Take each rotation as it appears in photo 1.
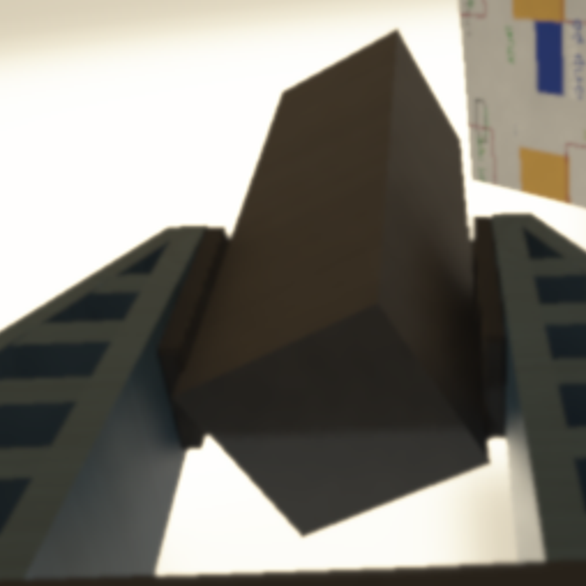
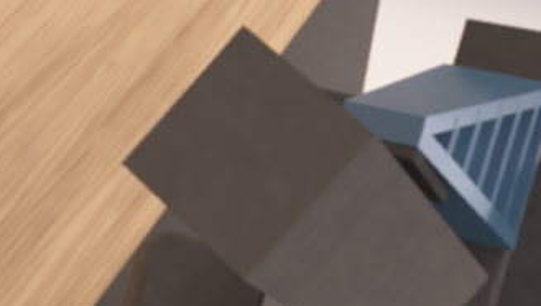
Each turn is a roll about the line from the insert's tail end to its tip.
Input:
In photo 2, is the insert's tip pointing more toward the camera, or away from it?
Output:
Toward
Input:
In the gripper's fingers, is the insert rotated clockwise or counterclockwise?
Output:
Counterclockwise
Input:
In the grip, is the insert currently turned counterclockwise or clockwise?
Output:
Counterclockwise
